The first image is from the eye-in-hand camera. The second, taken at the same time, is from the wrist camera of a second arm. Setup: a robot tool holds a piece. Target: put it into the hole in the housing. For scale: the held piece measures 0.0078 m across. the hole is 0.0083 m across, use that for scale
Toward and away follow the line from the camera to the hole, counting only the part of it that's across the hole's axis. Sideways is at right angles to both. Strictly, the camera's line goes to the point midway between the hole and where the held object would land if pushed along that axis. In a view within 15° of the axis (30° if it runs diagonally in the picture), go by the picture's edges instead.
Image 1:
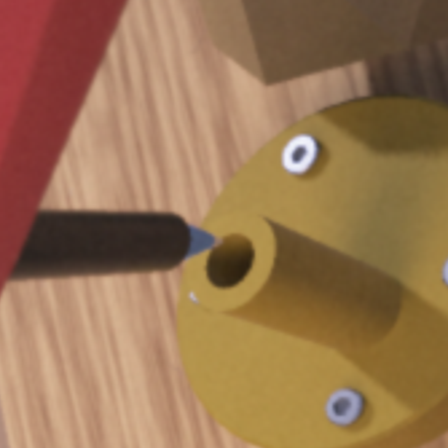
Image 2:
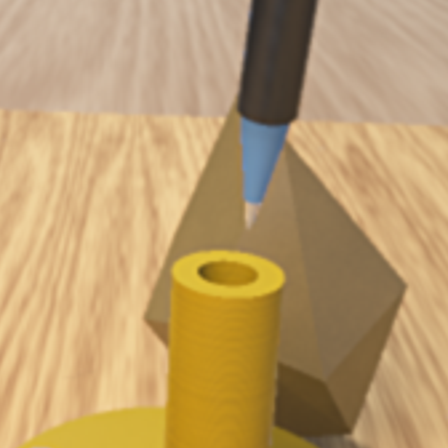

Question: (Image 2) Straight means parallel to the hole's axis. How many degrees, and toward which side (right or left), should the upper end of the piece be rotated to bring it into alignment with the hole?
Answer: 4° to the left
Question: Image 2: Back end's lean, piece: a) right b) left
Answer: a
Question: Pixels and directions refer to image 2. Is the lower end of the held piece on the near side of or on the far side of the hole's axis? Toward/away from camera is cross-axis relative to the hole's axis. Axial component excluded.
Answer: Far side
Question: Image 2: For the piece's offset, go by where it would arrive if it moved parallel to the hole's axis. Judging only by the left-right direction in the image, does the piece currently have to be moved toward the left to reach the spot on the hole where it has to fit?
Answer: Yes
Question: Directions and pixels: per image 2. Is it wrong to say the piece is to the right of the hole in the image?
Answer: No
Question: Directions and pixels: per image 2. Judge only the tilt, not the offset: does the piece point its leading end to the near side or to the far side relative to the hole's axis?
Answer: Far side
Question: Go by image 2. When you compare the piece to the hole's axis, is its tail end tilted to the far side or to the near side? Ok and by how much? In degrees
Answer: 15 deg to the near side
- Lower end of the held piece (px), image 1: (220, 241)
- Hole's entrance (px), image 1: (229, 261)
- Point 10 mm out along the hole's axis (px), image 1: (193, 247)
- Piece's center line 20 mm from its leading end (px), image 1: (157, 242)
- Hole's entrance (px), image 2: (228, 273)
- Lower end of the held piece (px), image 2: (249, 226)
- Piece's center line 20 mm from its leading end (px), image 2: (269, 95)
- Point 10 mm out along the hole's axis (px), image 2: (232, 202)
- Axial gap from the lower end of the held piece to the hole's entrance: 6.5 mm
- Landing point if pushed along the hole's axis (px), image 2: (246, 272)
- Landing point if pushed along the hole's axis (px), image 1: (243, 250)
